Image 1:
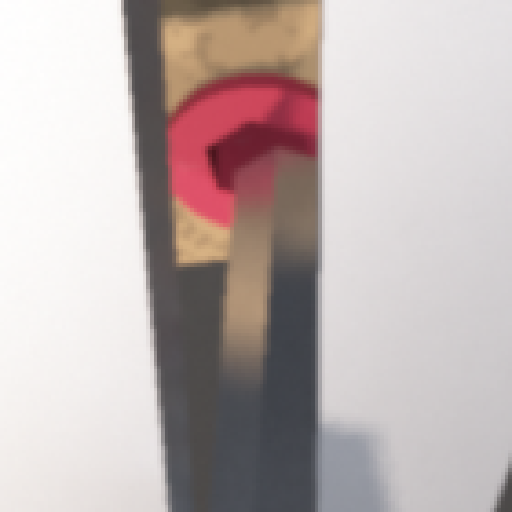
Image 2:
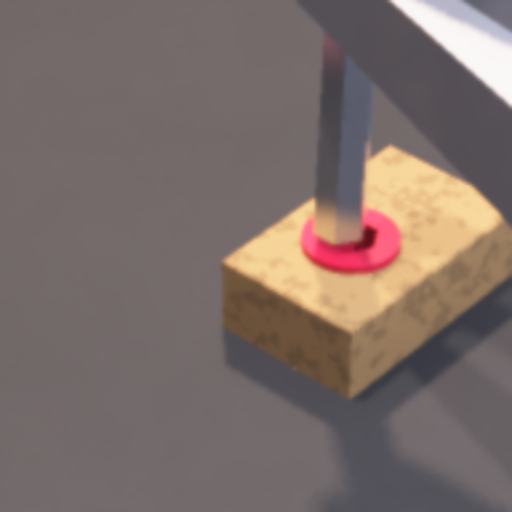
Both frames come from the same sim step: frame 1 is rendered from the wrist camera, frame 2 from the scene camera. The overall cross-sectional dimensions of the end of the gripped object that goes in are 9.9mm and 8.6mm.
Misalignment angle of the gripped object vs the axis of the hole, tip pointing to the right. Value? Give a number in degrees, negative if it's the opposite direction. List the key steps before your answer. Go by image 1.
Tip at [287, 182]
30 mm back along its center line: [272, 447]
If it were straight, that would be at [288, 445]
The difference has a component of 16.7 px to the left
At about 12.01 px/mm, that's 16.7 / 12.01 = 1.4 mm
Its rear end leans asin(1.4 / 30) = 3° that way, so its tip points to the right
=> 3

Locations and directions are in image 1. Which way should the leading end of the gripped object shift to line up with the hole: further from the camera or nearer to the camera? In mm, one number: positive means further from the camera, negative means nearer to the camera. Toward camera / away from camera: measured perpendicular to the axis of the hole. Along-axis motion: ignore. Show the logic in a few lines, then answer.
Image 1: tip at [287, 182], hole at [260, 162]
Image 2: tip at [338, 231], hole at [351, 235]
Let g be the gap along the axis, d the offset away from image 1's camera, and s the offset to the right in image 1
s ≈ 2.4 mm
In image 1 it looks 1.7 mm out along the axis: 0.7 g + 0.71 d - 0.01 s = 1.7
In image 2 it looks -2.2 mm across the axis (right is positive): -0.65 d - 0.76 s = -2.2
Solving: g = 1.9 mm, d = 0.6 mm
=> -0.6

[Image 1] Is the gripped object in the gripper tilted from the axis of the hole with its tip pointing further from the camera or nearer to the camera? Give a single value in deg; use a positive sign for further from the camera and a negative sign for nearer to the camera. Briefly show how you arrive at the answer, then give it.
Tip at [287, 182]
30 mm back along its center line: [272, 447]
If it were straight, that would be at [288, 445]
The difference has a component of 2.4 px further from the camera
At about 7.4 px/mm, that's 2.4 / 7.4 = 0.3 mm
Its rear end leans asin(0.3 / 30) = 1° that way, so its tip points nearer to the camera
=> -1
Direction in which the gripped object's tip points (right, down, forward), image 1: [0.04, -0.86, 0.51]
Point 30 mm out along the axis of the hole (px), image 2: [355, 95]
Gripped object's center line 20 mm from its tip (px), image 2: [344, 136]
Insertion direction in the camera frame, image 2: [-0.02, 0.82, 0.57]
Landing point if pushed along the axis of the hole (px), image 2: [338, 239]
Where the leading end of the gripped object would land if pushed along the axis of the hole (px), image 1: [287, 167]
